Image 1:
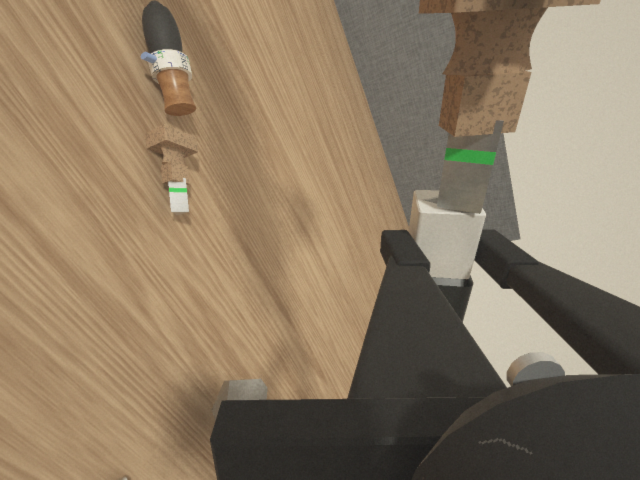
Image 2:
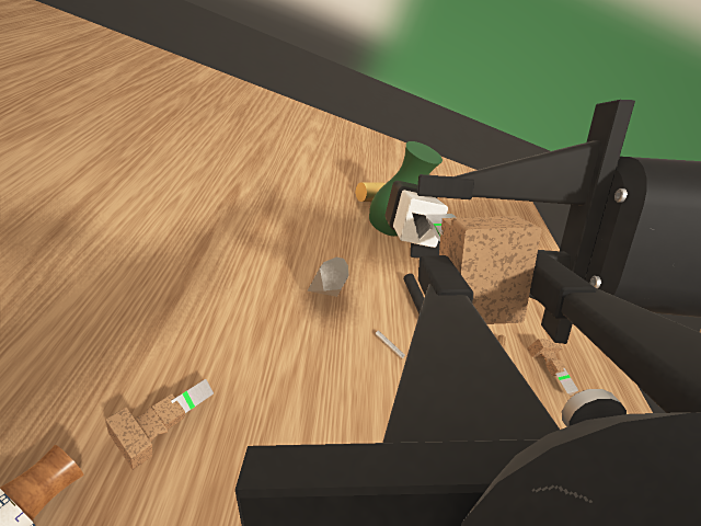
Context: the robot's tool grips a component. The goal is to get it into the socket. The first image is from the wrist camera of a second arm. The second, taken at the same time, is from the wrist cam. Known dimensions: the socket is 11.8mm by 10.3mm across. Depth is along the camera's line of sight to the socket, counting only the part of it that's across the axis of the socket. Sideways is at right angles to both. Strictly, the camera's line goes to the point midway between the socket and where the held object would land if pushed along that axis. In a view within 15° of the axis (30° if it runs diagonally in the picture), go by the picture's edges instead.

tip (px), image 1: [459, 205]
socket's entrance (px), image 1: [447, 200]
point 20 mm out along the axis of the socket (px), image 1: [461, 130]
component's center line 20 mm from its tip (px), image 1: [474, 132]
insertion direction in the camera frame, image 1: [0.02, 0.85, 0.52]
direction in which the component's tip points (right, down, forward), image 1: [0.05, 0.83, 0.55]
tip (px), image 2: [437, 221]
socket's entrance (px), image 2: [423, 223]
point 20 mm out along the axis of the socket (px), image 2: [435, 237]
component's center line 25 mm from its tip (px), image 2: [457, 241]
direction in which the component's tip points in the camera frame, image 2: [-0.06, -0.37, 0.93]
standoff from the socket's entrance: 0.9 mm
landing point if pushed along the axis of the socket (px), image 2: [436, 221]
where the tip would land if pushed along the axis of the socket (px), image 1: [458, 208]
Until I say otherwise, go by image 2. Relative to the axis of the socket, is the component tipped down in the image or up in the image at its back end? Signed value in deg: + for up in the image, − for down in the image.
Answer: -2
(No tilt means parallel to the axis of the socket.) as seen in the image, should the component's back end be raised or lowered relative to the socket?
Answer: it should be raised.
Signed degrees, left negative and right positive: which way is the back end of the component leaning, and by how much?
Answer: +2°
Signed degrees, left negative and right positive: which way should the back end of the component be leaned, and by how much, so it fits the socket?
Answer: -2°
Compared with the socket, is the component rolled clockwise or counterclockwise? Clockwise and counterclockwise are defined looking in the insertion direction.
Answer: counterclockwise
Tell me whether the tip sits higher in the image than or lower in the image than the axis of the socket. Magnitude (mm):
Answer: higher, 1.1 mm
